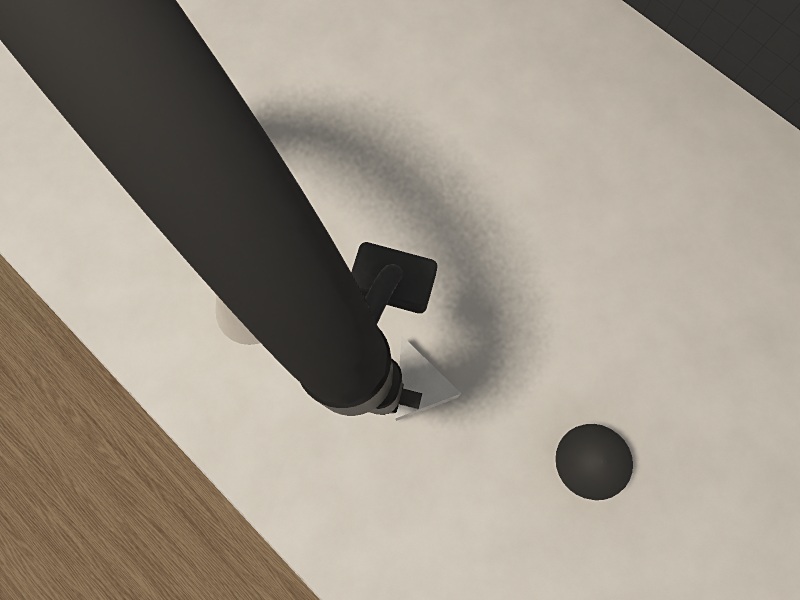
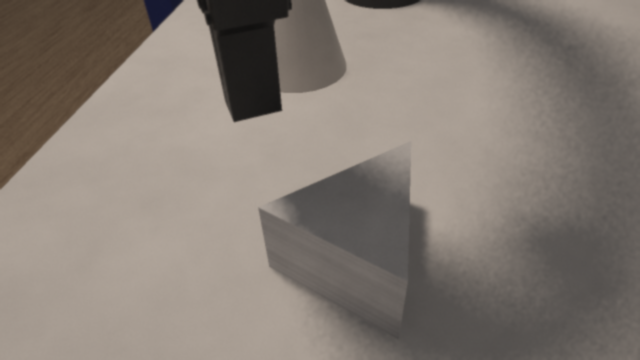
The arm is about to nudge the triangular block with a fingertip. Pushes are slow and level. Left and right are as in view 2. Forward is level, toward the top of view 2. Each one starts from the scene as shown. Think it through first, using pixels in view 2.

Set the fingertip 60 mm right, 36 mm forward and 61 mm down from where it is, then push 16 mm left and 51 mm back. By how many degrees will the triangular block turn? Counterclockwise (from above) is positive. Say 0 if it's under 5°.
Center of mass: (358, 234)
Path: (378, 158) to (356, 225)
Looking along the push, its line passes 4 mm right of the center of mass.
The fingertip meets that side 48° from head-on, so it slides along it, and the force ends up left of the center of mass.
That turns it clockwise.
Answer: -10

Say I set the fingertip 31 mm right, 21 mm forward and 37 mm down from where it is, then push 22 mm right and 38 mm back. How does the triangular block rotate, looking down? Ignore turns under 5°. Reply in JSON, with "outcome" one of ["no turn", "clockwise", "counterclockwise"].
Center of mass: (358, 234)
Path: (327, 143) to (376, 194)
Looking along the push, its line passes 13 mm left of the center of mass.
Pushing on the left turns it clockwise.
Answer: {"outcome": "clockwise"}

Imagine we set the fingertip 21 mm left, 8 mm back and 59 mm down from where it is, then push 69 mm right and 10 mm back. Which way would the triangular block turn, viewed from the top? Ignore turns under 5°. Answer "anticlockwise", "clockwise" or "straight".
Center of mass: (358, 234)
Path: (226, 216) to (366, 226)
Looking along the push, its line passes 12 mm left of the center of mass.
Pushing on the left turns it clockwise.
Answer: clockwise

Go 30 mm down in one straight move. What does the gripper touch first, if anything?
Path of the gripper's tip: (253, 105) to (261, 159)
Height above the table: 71 mm to 41 mm
Nothing is in the way.
Answer: Nothing

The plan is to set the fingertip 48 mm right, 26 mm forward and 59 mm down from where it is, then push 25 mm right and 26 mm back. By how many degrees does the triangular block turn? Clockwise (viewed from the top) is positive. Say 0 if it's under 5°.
Center of mass: (358, 234)
Path: (359, 167) to (411, 199)
Looking along the push, its line passes 42 mm left of the center of mass.
Pushing on the left turns it clockwise.
Answer: 33

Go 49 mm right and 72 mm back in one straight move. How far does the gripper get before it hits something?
Path of the gripper's tip: (253, 105) to (388, 231)
Height above the table: 71 mm to 71 mm
Nothing is in the way.
Answer: All the way
